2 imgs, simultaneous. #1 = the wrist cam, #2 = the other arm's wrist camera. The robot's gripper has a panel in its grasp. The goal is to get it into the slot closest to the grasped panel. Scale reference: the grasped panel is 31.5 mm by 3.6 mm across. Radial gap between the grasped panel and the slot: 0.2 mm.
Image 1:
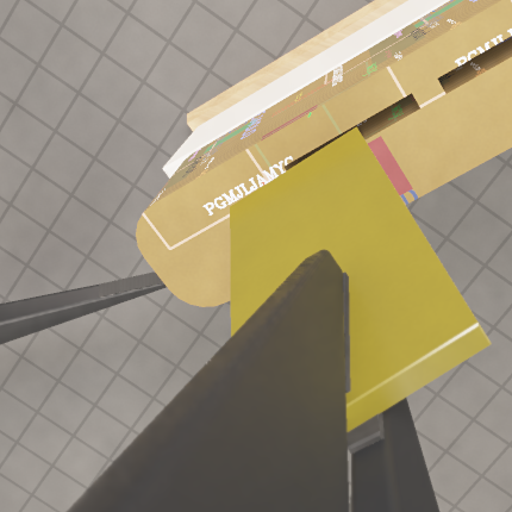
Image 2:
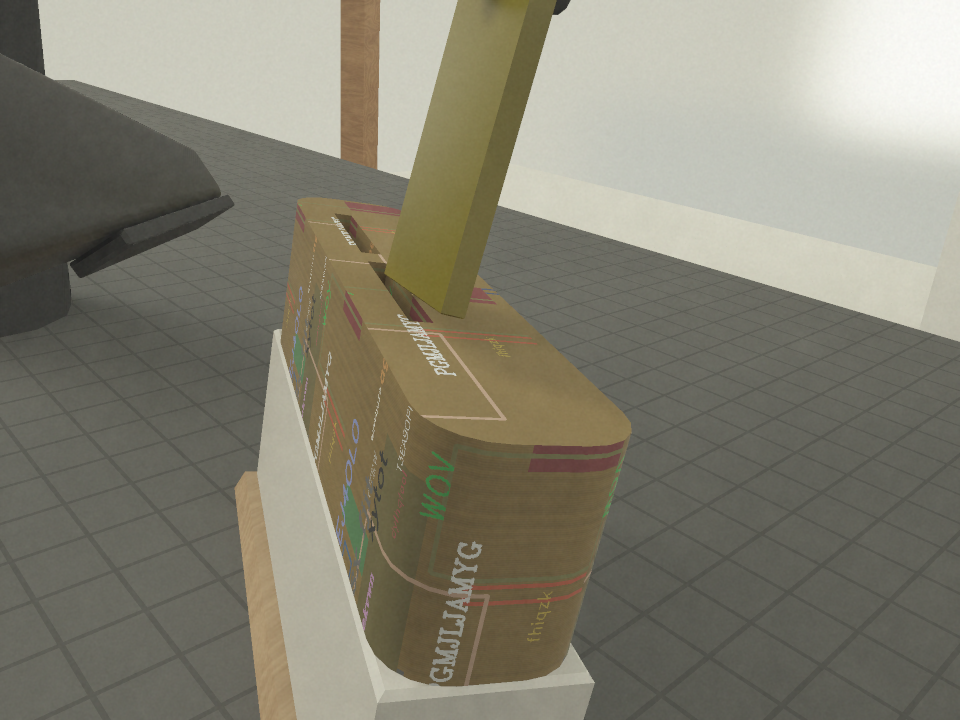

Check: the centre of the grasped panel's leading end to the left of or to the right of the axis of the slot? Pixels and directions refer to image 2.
right

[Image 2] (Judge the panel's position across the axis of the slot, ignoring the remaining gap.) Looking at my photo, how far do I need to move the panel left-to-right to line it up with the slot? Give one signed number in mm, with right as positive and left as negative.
-4 mm

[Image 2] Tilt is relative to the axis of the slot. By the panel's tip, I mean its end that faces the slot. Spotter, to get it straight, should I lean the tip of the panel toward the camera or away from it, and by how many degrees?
Away from the camera, 10°

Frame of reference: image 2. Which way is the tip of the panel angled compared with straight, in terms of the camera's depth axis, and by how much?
Toward the camera, 10°

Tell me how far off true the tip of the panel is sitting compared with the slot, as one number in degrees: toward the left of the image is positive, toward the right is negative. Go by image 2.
5°

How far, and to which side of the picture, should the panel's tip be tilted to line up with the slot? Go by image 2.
5° to the right

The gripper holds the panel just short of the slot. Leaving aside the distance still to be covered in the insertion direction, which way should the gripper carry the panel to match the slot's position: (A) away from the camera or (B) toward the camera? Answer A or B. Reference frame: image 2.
A

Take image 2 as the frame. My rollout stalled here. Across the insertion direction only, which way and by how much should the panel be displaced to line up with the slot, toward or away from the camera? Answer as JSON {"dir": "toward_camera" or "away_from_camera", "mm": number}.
{"dir": "away_from_camera", "mm": 13}

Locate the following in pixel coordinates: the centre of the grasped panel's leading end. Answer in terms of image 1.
x=297, y=172

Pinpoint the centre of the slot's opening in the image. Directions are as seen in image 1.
x=351, y=137

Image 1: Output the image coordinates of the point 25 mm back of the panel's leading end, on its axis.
x=313, y=230

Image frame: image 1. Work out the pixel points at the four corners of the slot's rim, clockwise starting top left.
x=283, y=166, x=411, y=93, x=420, y=108, x=293, y=180

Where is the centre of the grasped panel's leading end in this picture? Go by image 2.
x=419, y=294

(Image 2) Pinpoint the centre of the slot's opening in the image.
x=397, y=289

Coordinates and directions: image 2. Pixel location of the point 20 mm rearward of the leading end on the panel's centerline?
x=455, y=166

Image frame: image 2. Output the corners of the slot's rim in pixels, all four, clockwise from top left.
x=367, y=261, x=388, y=263, x=433, y=323, x=409, y=321

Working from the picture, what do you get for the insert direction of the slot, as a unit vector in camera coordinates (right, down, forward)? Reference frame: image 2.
[-0.19, 0.92, 0.34]

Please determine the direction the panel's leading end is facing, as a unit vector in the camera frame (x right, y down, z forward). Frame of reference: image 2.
[-0.28, 0.95, 0.17]

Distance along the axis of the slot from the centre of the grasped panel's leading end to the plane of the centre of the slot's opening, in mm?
3 mm

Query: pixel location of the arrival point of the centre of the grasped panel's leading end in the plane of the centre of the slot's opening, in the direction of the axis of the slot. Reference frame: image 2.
x=416, y=315

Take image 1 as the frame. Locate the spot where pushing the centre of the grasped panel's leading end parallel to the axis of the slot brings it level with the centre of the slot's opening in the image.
x=298, y=167
